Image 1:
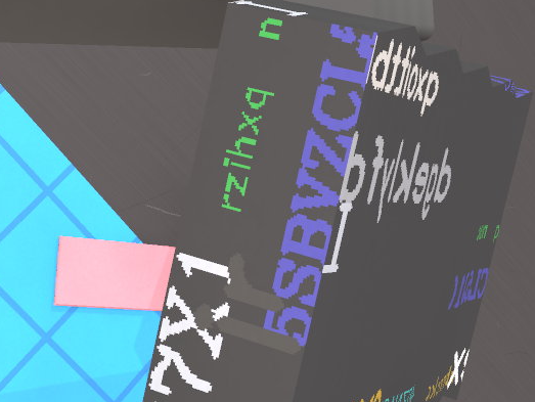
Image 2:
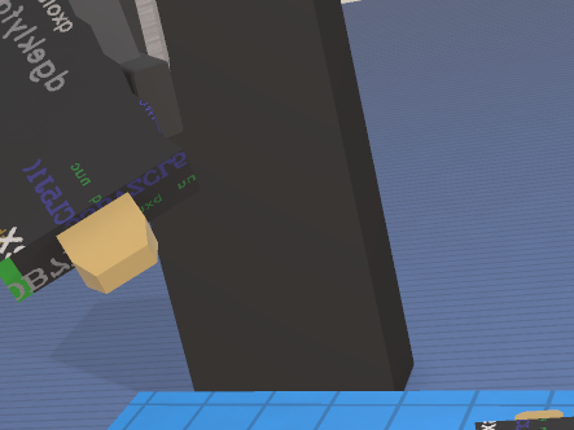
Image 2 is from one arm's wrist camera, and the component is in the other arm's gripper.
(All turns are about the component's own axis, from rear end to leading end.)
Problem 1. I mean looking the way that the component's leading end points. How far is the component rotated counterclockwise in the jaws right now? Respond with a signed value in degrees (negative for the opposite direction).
-18
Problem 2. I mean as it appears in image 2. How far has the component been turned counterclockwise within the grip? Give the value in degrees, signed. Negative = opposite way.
18
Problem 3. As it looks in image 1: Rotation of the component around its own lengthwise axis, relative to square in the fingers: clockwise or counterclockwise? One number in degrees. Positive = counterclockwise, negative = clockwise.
-18
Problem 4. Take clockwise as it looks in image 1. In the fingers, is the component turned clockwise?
yes
